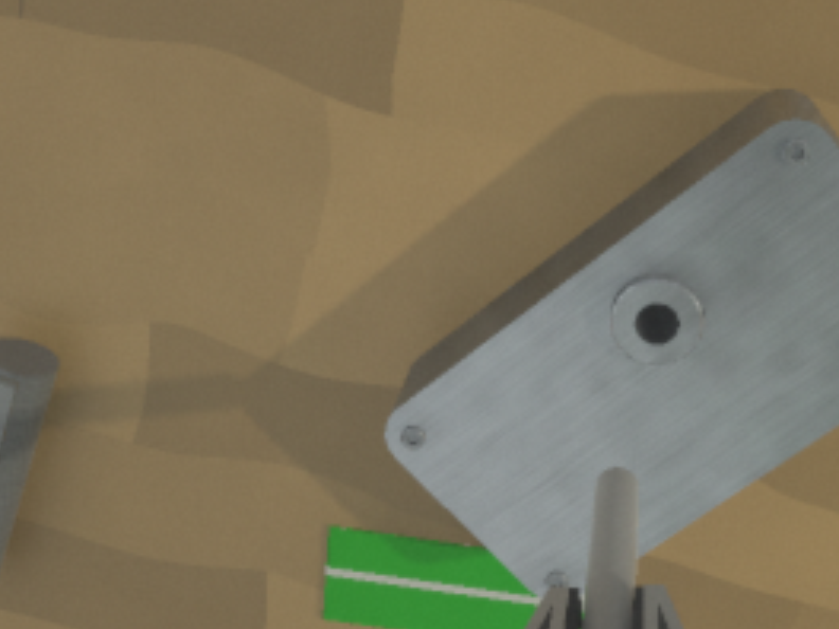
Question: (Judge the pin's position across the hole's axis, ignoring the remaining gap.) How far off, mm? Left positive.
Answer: 5 mm

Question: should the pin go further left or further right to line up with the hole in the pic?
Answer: further right

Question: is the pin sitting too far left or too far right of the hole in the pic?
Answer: too far left

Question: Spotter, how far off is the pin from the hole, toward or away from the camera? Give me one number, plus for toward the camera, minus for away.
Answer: -16 mm

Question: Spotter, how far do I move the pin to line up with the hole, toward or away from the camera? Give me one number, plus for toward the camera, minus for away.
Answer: +16 mm
